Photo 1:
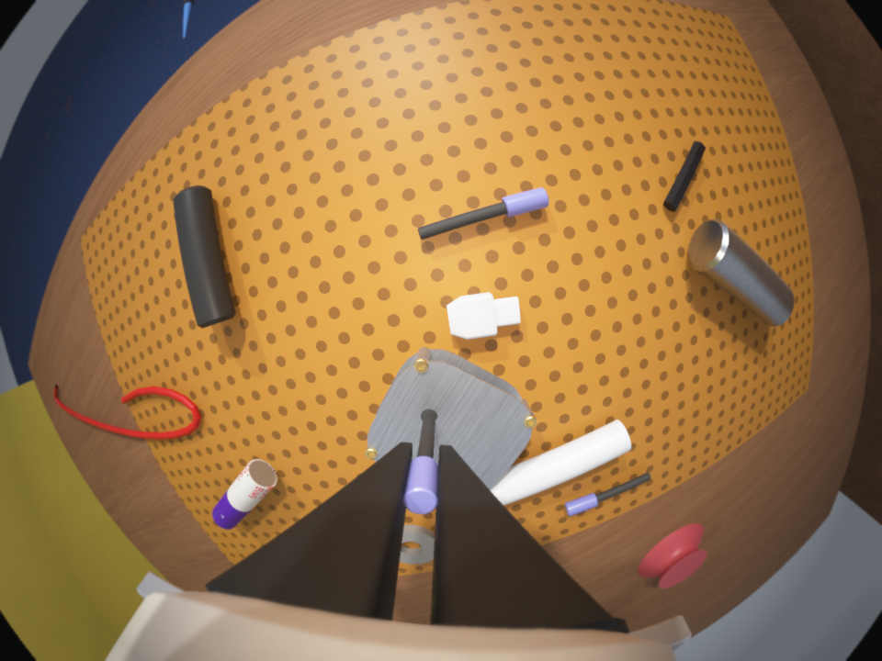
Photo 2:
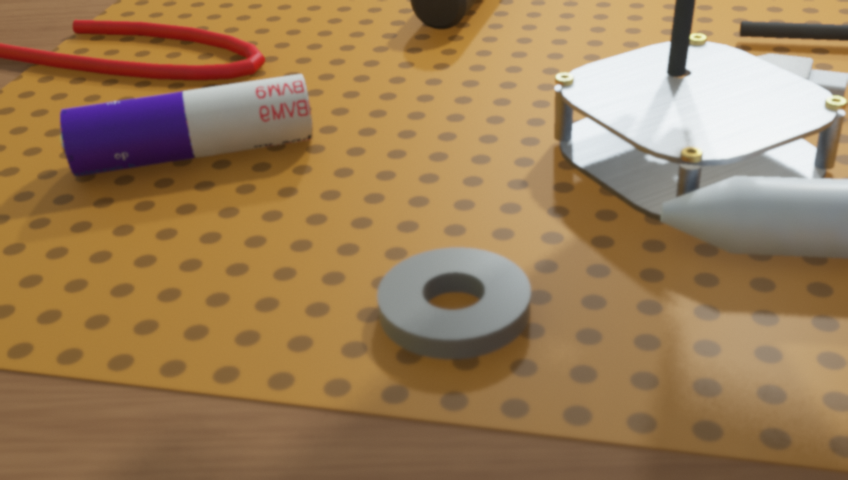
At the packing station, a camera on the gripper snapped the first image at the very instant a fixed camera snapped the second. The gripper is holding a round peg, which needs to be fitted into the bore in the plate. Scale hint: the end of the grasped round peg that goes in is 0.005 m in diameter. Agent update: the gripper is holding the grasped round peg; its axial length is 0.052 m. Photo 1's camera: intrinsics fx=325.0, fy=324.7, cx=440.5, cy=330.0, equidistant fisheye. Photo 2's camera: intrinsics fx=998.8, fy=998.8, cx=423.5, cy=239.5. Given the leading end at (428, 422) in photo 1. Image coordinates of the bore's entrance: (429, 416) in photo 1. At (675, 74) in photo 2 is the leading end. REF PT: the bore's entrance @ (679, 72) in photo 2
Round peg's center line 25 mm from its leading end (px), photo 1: (425, 452)
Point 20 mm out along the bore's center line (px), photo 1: (426, 444)
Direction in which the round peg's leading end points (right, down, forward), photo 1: [0.01, -0.11, 0.99]
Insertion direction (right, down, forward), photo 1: [0.01, -0.21, 0.98]
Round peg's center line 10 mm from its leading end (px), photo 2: (680, 37)
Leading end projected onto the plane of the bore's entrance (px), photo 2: (675, 75)
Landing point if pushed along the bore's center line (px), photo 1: (429, 421)
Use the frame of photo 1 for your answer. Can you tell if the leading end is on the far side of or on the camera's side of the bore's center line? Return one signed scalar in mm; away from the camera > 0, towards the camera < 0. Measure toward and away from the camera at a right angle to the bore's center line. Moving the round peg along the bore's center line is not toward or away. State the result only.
+2
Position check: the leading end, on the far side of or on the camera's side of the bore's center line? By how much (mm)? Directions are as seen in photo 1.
2 mm to the far side
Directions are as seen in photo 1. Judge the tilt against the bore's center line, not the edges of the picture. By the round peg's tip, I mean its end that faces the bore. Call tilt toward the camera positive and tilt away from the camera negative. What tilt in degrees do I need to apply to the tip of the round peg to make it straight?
+6°
